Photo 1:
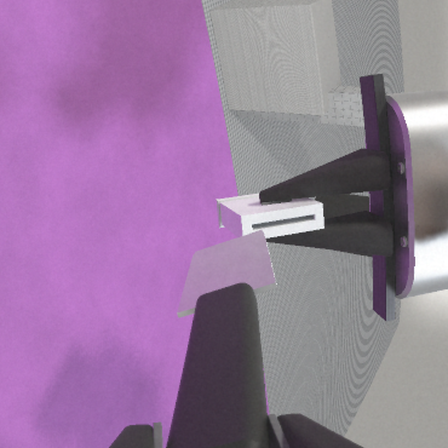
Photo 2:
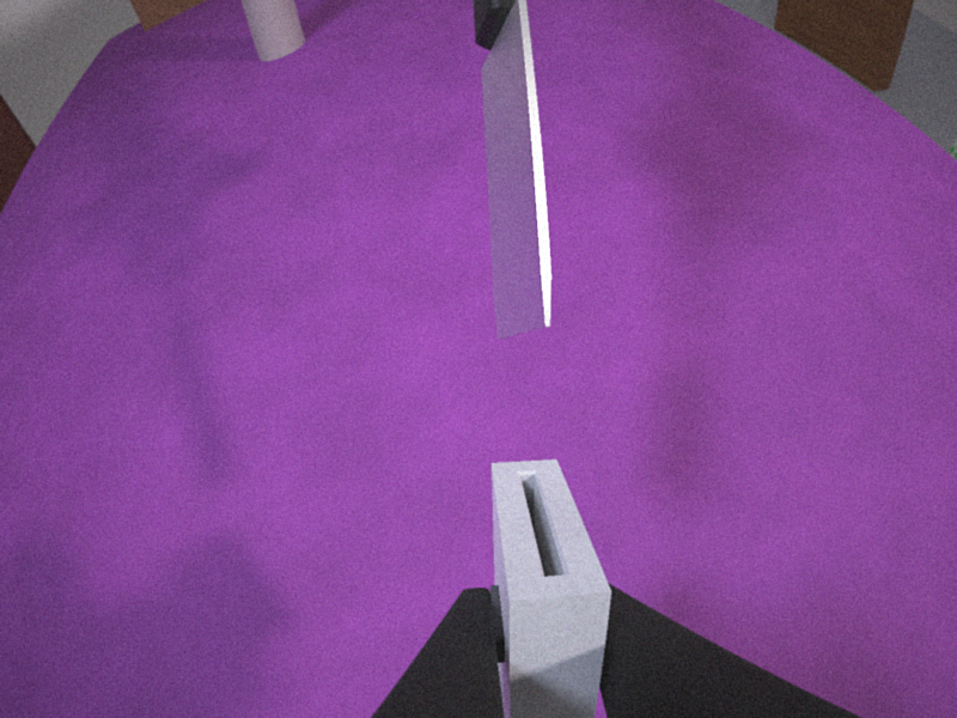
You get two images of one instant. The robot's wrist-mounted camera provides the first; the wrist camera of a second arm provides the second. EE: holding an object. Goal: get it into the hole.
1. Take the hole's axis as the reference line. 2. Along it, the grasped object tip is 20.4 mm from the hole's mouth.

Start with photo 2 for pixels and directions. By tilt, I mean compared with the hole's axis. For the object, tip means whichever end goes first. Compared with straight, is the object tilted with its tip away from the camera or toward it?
It's tilted with its tip toward the camera.
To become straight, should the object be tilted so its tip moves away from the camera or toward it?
It should be tilted so its tip moves away from the camera.
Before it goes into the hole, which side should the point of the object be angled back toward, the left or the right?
It should be angled back toward the left.
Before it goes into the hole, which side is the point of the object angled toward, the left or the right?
It's angled toward the right.
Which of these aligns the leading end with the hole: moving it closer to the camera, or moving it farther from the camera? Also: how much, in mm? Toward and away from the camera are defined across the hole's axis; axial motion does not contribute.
Closer, 29.7 mm
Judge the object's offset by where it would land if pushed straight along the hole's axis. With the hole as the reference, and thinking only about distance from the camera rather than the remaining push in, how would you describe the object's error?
Further from the camera than the target
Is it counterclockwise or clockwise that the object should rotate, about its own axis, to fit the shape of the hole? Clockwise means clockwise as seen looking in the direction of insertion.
Clockwise
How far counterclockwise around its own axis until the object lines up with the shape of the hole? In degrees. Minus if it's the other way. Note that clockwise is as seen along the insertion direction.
-13
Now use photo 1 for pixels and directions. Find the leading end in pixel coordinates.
[228, 241]
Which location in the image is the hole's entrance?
[284, 222]
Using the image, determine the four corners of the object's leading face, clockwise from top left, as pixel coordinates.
[195, 251], [261, 229], [262, 231], [196, 253]
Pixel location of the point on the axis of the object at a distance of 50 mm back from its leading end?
[227, 283]
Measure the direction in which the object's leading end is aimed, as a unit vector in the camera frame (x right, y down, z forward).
[0.16, -0.16, 0.97]
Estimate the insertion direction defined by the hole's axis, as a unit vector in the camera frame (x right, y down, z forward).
[-0.09, -0.13, 0.99]
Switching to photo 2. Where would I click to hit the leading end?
[520, 333]
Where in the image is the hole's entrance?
[538, 514]
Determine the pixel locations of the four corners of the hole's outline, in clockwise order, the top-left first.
[519, 472], [534, 471], [565, 572], [544, 574]
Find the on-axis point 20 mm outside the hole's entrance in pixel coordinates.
[539, 376]
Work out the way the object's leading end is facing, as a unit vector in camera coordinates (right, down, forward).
[0.04, 1.00, -0.04]
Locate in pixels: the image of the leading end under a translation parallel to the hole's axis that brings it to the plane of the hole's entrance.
[522, 438]
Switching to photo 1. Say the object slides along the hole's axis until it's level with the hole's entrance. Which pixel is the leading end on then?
[217, 231]
